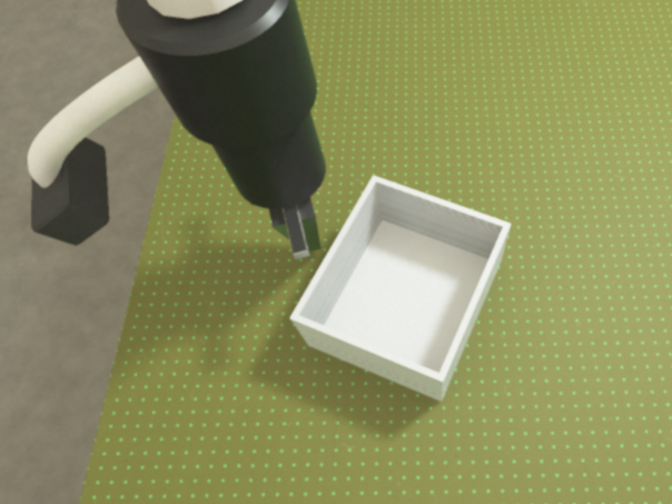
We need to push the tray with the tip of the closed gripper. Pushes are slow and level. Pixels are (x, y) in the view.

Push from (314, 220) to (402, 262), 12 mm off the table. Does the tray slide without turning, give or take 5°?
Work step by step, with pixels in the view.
In the view, it goes mostly right.
The center of mass is at (407, 290). Projected to the push's height, it's at (407, 295).
The push's line passes above the center of mass.
Pushing right, above the center of mass, turns it clockwise.
Answer: No
